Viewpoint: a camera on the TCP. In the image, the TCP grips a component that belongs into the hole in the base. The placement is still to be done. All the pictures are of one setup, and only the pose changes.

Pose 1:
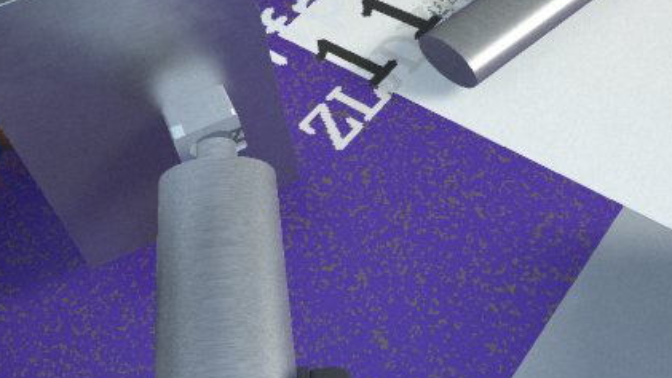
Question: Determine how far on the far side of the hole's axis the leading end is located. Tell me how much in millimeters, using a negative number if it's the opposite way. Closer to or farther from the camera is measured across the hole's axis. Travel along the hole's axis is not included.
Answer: -1
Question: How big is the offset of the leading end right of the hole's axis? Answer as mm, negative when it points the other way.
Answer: 1
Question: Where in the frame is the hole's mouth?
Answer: x=211, y=143

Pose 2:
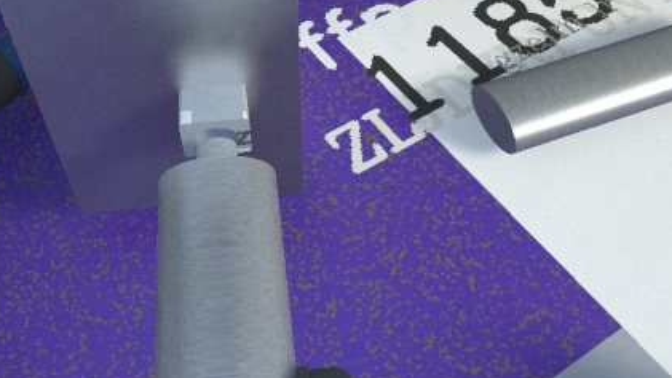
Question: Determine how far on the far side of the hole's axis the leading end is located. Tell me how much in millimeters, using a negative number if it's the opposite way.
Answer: 0
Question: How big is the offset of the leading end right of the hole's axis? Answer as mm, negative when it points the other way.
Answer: 0
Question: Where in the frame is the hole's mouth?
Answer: x=215, y=138

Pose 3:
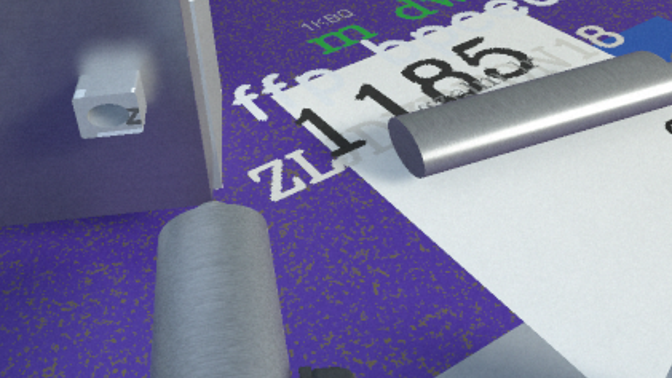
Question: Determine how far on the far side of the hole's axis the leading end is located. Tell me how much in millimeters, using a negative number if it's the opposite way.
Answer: 11
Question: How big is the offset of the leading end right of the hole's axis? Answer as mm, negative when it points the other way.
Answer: 21
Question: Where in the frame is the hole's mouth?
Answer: x=108, y=115
